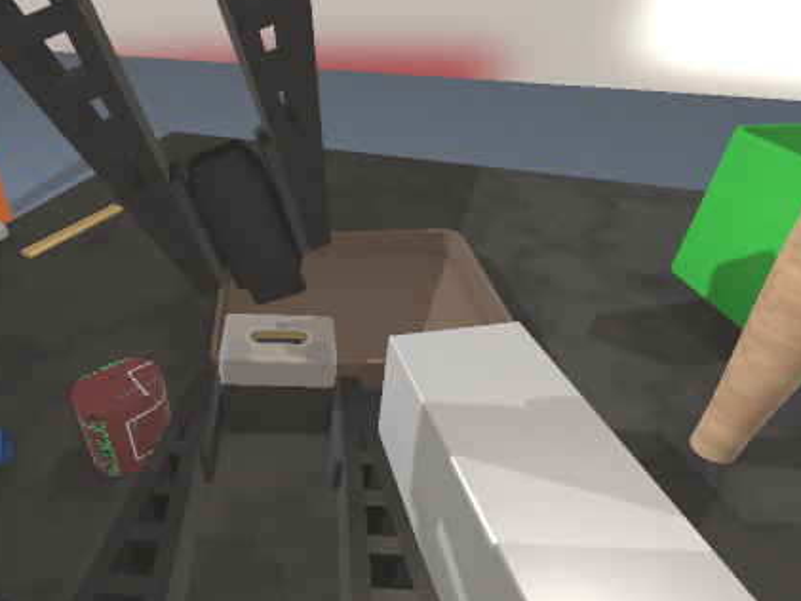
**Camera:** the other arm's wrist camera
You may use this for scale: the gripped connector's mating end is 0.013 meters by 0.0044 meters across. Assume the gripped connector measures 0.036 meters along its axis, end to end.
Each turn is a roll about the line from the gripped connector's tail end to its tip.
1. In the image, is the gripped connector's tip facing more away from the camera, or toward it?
away

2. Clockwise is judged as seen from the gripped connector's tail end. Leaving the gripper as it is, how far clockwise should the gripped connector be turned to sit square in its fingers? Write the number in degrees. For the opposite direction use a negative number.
-16
